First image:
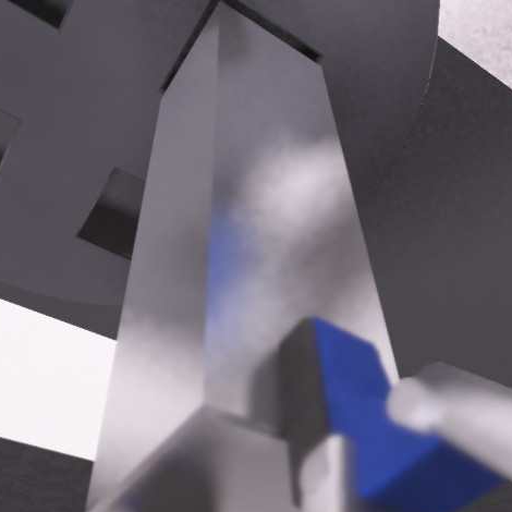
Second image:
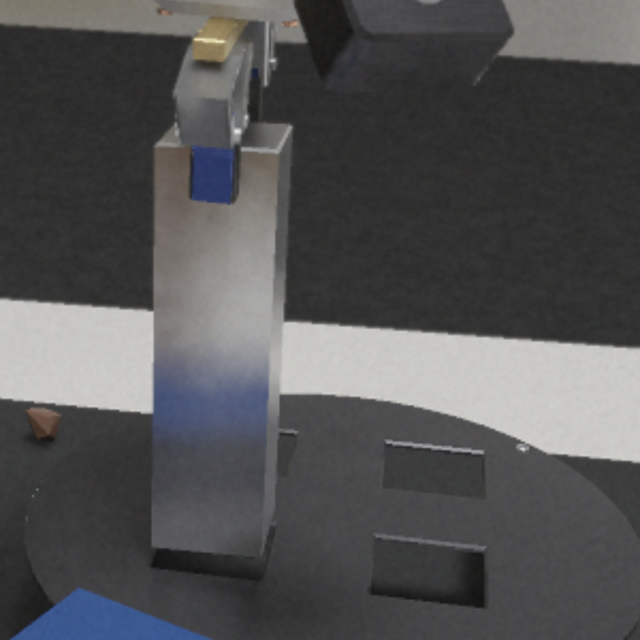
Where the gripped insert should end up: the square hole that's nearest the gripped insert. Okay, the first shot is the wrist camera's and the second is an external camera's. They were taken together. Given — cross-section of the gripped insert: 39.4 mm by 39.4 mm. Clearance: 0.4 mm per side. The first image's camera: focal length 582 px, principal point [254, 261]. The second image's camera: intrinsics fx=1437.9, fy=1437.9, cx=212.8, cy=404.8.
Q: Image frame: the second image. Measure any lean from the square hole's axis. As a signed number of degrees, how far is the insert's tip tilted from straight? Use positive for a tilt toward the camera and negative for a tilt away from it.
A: +2.7°
